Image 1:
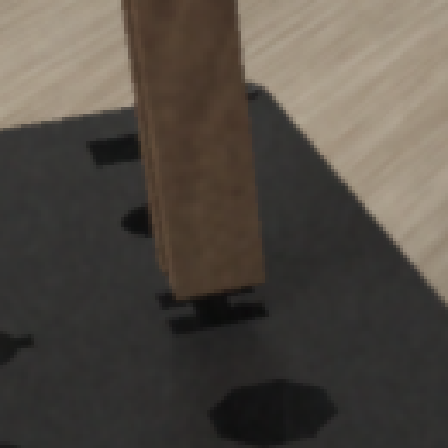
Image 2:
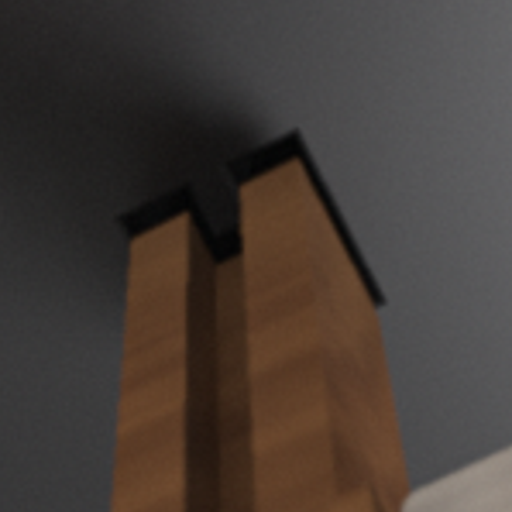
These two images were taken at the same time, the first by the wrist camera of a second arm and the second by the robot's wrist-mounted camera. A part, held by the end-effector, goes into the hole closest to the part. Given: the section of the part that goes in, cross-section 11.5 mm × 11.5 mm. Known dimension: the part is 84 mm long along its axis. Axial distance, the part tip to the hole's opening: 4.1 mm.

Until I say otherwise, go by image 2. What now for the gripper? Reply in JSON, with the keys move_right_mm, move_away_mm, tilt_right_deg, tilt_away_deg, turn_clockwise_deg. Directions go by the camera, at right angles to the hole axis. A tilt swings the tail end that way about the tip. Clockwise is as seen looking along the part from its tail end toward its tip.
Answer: {"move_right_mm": -0.2, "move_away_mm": 0.4, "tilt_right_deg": 0, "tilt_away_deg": 0, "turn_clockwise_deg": 0}
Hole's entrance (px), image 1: (212, 304)
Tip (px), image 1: (211, 276)
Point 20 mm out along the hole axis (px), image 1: (193, 158)
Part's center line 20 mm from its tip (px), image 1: (192, 126)
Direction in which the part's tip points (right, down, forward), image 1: [0.06, 0.80, 0.59]
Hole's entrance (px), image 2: (251, 261)
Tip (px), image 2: (255, 276)
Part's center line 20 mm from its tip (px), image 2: (262, 389)
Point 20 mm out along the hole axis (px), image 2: (257, 371)
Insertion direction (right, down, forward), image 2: [0.00, -0.42, 0.91]
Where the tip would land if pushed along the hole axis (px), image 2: (254, 255)
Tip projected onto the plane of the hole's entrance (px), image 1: (214, 304)
